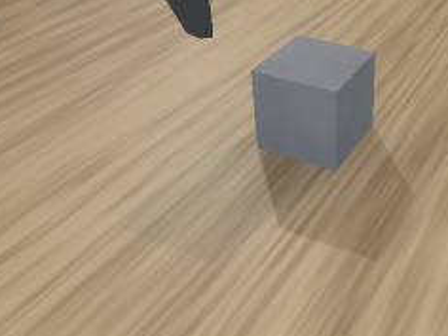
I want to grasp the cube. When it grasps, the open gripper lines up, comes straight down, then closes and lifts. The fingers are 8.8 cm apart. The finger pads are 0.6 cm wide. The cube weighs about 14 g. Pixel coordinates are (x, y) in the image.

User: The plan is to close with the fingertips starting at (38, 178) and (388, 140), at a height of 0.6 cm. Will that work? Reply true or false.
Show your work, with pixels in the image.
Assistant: Way in: clear.
The fingers overlap it by 1.9 cm from their tips.
They only catch its edge, so the first finger pushes it aside.
Answer: false
